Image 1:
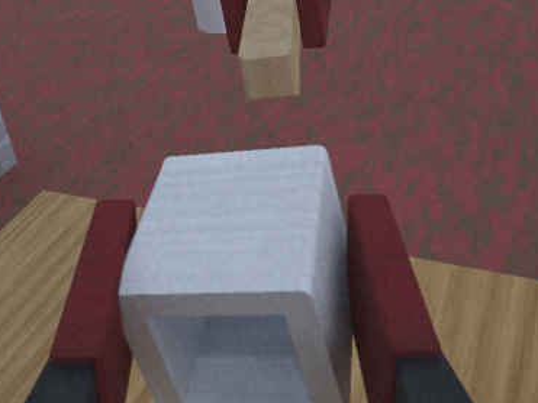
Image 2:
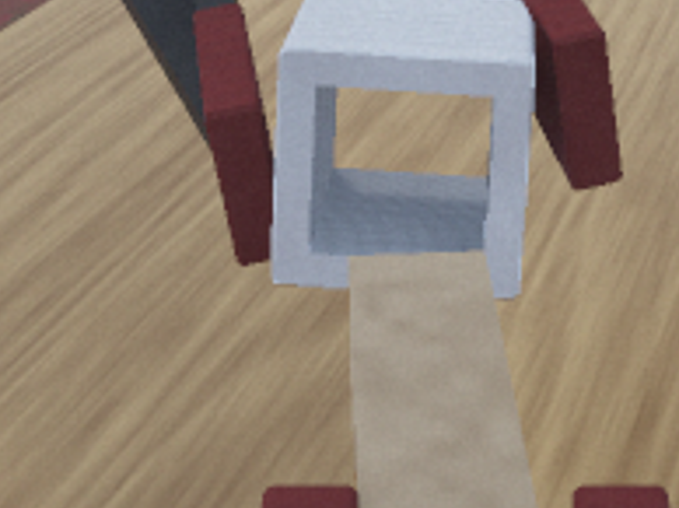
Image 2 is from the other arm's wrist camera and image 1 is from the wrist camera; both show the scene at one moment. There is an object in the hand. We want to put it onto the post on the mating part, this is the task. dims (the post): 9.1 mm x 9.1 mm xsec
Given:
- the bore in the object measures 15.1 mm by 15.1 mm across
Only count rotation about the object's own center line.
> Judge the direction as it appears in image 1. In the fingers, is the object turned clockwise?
no
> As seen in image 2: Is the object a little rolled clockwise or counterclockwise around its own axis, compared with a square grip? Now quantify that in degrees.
13° clockwise
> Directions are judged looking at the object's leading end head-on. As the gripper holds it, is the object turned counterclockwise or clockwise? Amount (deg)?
13° clockwise
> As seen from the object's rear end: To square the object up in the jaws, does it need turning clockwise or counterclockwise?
clockwise
